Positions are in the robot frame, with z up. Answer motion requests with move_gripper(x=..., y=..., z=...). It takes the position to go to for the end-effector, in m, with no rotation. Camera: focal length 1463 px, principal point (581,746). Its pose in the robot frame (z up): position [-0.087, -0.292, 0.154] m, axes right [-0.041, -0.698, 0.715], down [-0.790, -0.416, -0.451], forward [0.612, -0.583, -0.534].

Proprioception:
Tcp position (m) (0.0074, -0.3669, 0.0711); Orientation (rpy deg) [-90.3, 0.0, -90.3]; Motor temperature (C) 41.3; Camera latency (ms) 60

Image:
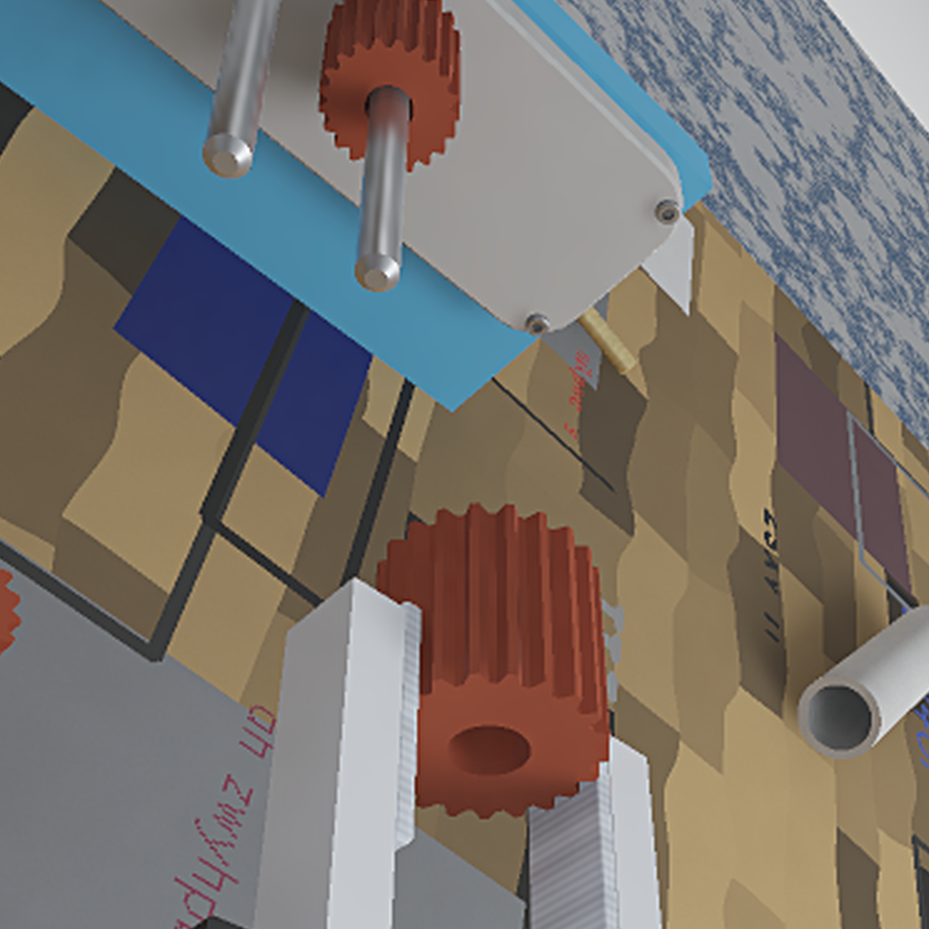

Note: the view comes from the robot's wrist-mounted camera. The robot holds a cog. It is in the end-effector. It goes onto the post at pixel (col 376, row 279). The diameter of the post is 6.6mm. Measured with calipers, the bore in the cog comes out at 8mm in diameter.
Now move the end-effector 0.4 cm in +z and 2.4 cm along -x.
move_gripper(x=-0.0166, y=-0.3669, z=0.0751)
